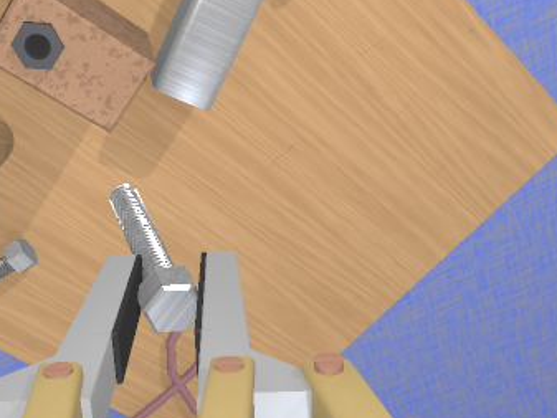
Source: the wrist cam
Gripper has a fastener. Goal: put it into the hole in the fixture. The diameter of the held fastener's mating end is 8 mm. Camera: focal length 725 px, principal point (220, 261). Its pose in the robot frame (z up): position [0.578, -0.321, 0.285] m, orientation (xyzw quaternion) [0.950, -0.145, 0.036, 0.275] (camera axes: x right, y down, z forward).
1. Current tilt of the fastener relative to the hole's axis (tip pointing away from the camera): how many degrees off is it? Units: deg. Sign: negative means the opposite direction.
-2

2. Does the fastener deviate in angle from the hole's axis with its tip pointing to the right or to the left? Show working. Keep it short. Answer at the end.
Tip at (123, 196)
50 mm back along its center line: (173, 305)
If it were straight, that would be at (132, 299)
The difference has a component of 41.7 px to the right
At about 4.69 px/mm, that's 41.7 / 4.69 = 8.9 mm
Its tail end leans asin(8.9 / 50) = 10° that way, so its tip points to the left
Answer: left

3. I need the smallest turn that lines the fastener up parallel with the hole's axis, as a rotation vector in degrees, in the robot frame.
[-6, -9, 0]

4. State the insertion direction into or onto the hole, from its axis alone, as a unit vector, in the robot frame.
[0.00, 0.00, -1.00]

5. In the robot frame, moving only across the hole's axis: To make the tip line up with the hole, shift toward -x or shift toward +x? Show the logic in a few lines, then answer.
Move to the right ≈ -26.8 mm, along [0.92, -0.40, 0.00]
Move further from the camera ≈ -21.7 mm, along [-0.40, -0.92, 0.00]
x: -26.8 × 0.92 + -21.7 × -0.4 = -16.0 mm
Answer: -x

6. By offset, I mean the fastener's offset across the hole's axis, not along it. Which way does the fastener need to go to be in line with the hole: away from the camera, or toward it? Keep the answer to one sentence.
It needs to go toward the camera.

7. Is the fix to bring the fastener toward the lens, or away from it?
Toward the lens, 21.7 mm.
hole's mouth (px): (37, 46)
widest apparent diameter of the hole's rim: 28 px
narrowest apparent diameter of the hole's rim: 25 px
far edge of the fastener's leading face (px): (122, 208)
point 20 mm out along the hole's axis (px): (33, 64)
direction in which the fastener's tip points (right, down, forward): [-0.32, -0.54, 0.78]
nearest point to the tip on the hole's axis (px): (22, 109)
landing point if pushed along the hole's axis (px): (117, 120)
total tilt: 10°
